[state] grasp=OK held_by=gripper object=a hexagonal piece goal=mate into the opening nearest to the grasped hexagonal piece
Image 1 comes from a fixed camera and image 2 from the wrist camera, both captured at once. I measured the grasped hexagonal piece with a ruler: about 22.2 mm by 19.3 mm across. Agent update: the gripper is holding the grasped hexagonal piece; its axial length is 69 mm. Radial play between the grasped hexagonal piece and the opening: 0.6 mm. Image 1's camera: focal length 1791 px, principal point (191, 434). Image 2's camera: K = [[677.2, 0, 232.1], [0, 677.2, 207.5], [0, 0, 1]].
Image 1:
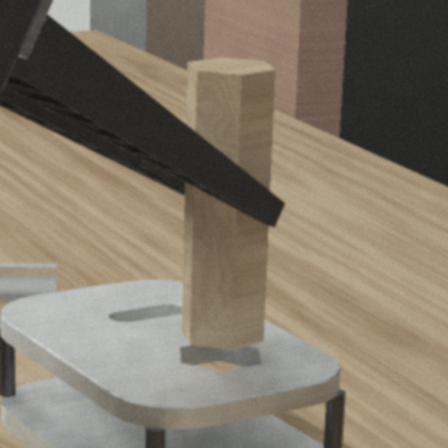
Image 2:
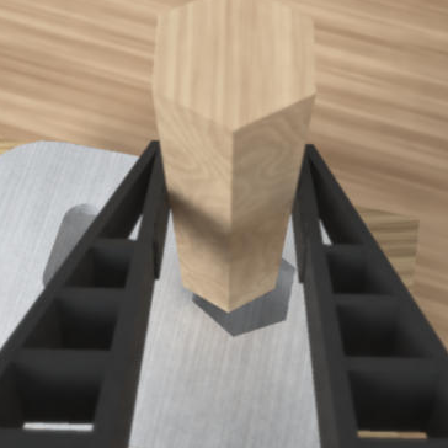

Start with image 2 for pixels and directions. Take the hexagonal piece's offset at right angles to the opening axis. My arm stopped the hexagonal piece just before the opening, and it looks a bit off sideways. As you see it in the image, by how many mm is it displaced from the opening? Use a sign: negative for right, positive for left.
+3.4 mm
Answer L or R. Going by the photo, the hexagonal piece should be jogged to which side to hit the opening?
R
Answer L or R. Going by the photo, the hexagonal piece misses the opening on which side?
L
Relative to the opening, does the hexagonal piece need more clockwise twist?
Yes.
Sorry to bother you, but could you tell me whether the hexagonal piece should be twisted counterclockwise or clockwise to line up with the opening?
Clockwise
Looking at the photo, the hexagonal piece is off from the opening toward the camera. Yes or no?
No
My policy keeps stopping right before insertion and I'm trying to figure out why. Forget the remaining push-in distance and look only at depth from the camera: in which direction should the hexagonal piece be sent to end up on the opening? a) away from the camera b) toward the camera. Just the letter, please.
b
